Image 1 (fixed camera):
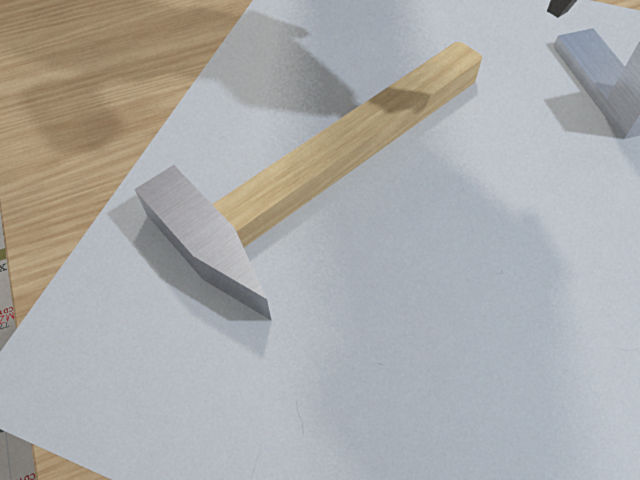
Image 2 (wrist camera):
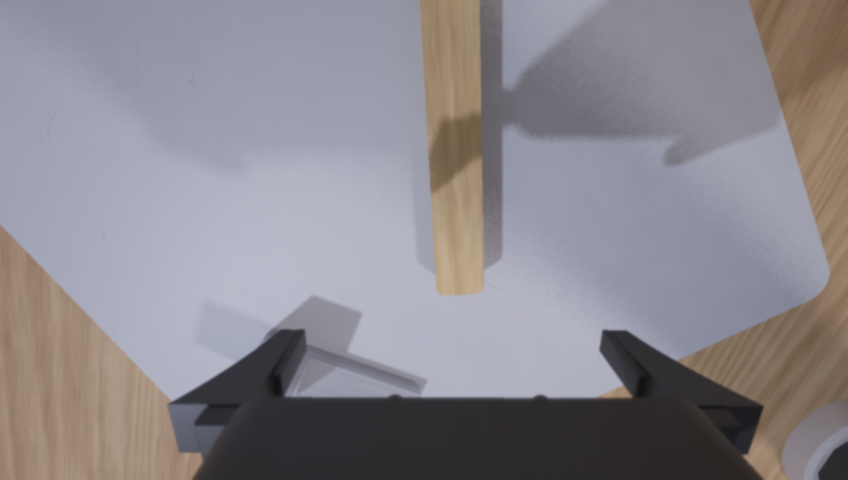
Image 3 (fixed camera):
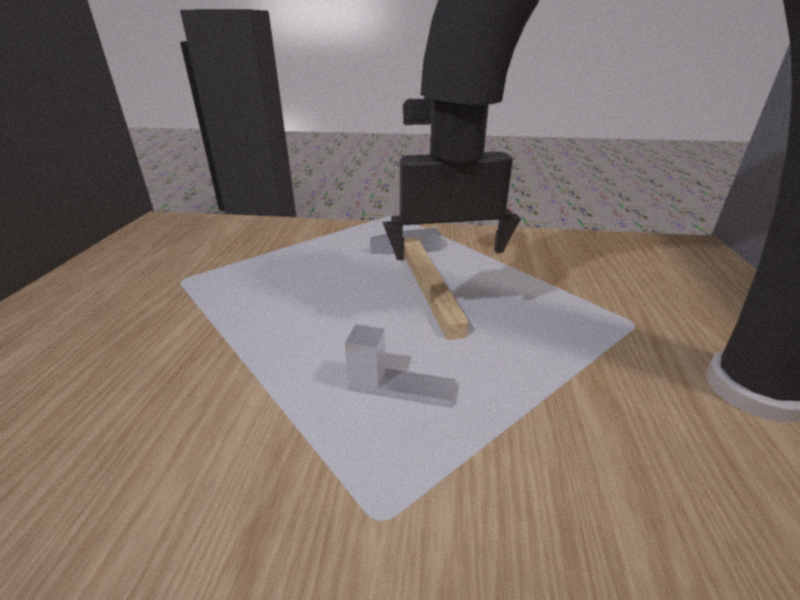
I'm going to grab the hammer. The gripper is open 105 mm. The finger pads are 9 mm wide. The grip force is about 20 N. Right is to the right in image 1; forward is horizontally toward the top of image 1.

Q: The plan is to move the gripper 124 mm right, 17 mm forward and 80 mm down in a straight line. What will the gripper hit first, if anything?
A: The stepped steel block
